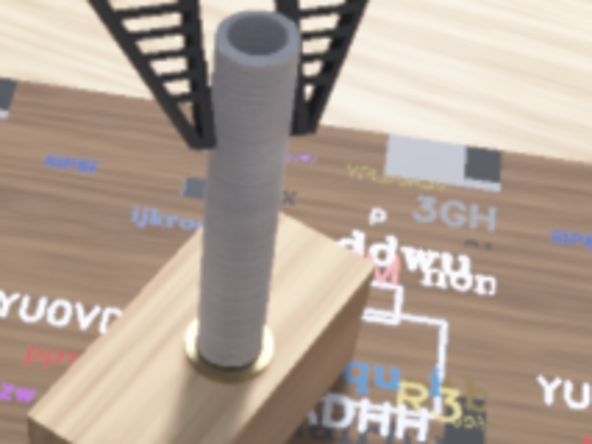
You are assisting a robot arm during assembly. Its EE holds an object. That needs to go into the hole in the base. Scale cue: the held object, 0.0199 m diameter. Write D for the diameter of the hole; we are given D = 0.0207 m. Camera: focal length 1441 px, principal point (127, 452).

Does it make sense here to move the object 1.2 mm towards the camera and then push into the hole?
No. That move goes the wrong way. Shift the object 1.2 mm away from the camera. Then slide it straight in.

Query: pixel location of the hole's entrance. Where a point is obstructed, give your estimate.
(229, 342)

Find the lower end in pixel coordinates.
(229, 340)

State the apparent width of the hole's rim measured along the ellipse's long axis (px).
70

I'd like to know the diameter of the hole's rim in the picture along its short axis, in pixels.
55

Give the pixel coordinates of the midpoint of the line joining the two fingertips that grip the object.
(252, 141)

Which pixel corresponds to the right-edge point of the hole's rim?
(264, 347)

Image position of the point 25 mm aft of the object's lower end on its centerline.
(235, 283)

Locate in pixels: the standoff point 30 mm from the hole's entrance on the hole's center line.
(237, 277)

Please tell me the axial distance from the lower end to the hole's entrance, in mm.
3.0

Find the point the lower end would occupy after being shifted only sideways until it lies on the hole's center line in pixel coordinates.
(230, 336)

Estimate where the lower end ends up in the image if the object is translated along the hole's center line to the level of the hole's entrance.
(229, 346)
